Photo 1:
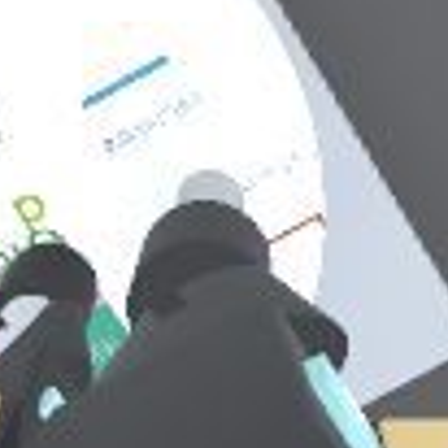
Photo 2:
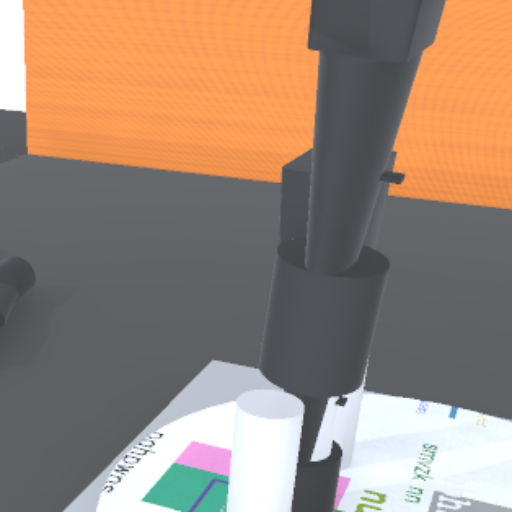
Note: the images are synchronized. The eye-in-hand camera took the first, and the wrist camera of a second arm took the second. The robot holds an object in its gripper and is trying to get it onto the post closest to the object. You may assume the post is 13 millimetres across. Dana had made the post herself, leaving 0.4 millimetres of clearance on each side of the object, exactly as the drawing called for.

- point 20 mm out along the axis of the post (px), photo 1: [196, 352]
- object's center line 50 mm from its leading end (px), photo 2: [368, 72]
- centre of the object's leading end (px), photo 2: [310, 372]
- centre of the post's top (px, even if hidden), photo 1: [201, 298]
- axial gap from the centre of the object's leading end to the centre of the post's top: 10.7 mm
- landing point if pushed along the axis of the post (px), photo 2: [303, 425]
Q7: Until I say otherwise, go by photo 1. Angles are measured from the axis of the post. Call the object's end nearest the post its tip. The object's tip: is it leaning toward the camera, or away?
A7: away
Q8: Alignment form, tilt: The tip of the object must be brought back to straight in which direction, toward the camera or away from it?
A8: The tip must be brought back 4° toward the camera.
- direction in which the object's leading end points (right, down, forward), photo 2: [-0.07, 0.84, 0.53]
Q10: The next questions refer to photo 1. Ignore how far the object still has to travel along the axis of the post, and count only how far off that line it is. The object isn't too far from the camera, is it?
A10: No, it isn't.
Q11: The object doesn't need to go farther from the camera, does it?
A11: Yes, it does.
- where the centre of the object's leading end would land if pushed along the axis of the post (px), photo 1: [207, 237]
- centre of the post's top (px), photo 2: [270, 403]
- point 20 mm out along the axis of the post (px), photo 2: [281, 304]
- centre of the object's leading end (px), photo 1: [205, 261]
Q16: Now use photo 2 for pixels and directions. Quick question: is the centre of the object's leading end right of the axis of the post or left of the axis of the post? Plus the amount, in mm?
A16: right, 6.6 mm
